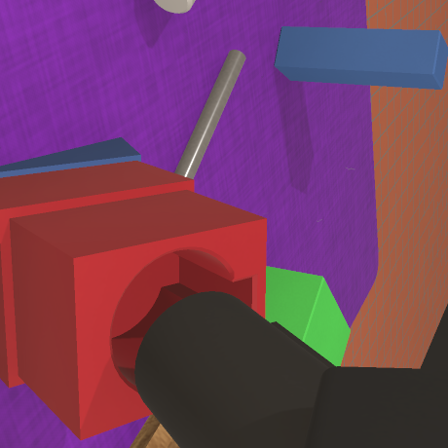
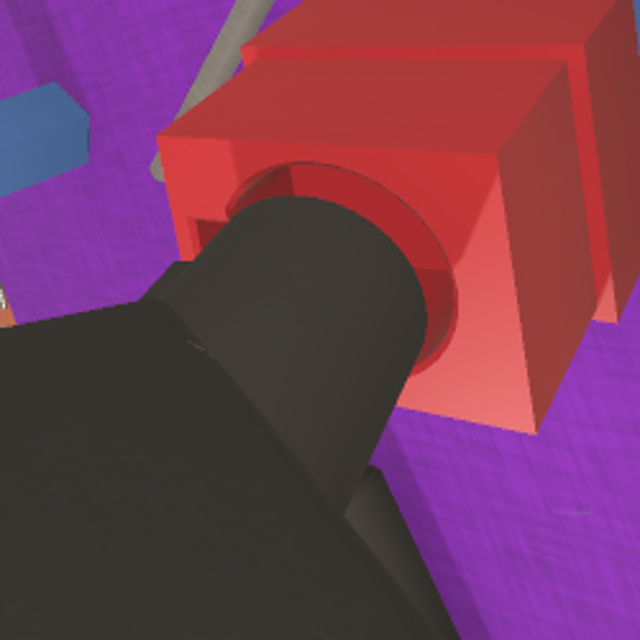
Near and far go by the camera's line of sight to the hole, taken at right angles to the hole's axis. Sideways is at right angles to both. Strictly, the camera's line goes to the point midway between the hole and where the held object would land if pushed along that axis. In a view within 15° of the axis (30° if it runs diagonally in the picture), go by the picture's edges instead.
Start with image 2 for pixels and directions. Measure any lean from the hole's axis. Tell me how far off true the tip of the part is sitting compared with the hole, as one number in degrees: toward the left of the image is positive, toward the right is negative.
3°
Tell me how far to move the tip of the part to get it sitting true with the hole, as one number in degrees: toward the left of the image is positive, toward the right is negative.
-3°
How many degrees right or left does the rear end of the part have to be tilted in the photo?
3° left.
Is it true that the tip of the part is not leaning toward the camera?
Yes
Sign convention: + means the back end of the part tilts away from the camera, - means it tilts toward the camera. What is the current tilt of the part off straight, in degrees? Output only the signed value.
-7
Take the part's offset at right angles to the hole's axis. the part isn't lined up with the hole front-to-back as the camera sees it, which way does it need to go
back, away from the camera
